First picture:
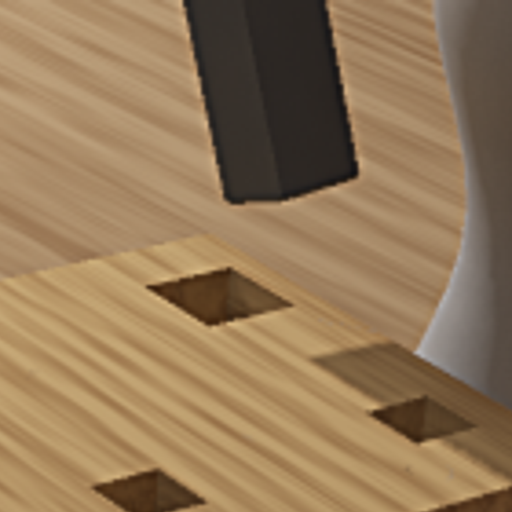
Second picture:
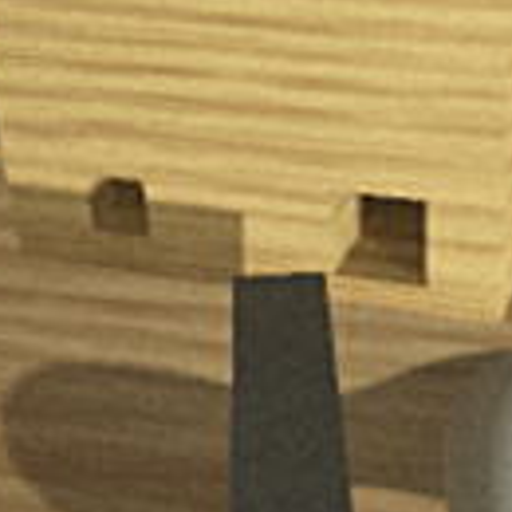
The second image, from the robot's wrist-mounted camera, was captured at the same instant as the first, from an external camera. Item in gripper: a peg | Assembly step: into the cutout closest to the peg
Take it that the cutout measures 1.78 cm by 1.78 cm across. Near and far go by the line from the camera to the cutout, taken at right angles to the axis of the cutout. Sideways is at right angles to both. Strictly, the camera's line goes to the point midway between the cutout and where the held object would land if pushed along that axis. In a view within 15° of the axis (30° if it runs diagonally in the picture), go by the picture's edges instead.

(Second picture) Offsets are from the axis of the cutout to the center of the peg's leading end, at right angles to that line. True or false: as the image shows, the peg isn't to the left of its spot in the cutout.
False

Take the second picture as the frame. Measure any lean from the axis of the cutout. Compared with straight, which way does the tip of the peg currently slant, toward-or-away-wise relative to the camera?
Away from the camera

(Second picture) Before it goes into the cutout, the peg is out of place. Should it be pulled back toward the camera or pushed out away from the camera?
Pulled back

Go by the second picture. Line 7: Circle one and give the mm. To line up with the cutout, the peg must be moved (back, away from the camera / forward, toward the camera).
Forward, toward the camera, 9 mm

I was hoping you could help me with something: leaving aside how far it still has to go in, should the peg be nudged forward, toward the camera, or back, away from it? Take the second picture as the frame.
forward

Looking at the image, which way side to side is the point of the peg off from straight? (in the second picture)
Left

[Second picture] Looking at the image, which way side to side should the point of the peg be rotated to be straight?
Right
